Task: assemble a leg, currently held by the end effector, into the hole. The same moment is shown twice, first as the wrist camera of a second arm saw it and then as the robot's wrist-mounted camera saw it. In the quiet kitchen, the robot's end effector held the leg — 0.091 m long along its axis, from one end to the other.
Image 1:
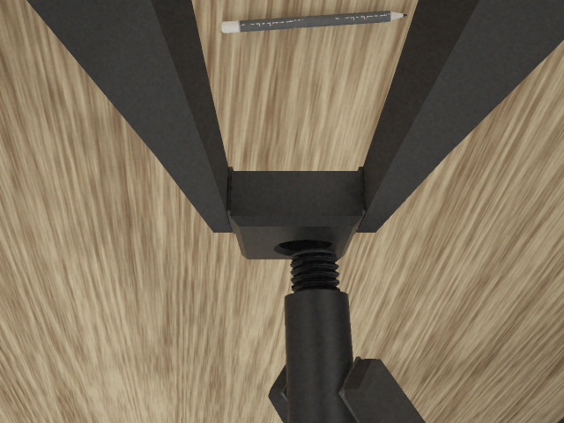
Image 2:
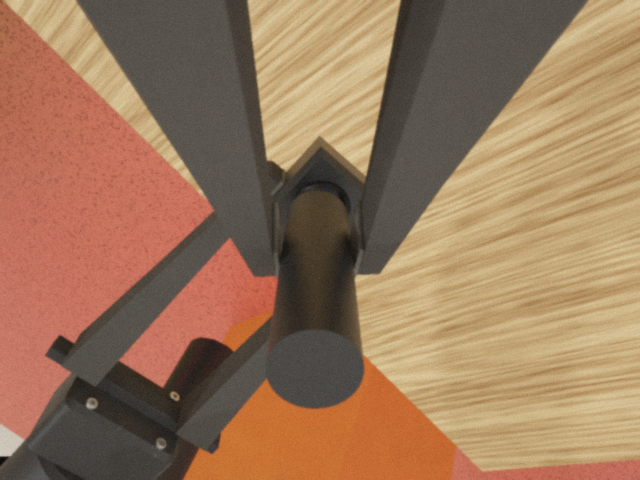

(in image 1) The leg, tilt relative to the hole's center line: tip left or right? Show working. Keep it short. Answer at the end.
Tip at (313, 254)
30 mm back along its center line: (318, 349)
If it were straight, that would be at (315, 349)
The difference has a component of 3.0 px right
At about 3.28 px/mm, that's 3.0 / 3.28 = 0.9 mm
Its rear end leans asin(0.9 / 30) = 2° that way, so its tip points left
So: left
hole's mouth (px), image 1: (305, 248)
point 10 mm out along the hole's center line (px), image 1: (305, 279)
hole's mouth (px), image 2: (321, 208)
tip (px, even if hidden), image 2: (317, 203)
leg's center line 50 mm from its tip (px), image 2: (316, 273)
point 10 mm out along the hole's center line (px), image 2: (322, 219)
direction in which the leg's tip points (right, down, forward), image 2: [0.00, -0.43, 0.90]
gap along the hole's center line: 1.7 mm
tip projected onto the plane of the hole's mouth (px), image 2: (317, 201)
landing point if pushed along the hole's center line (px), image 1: (313, 249)
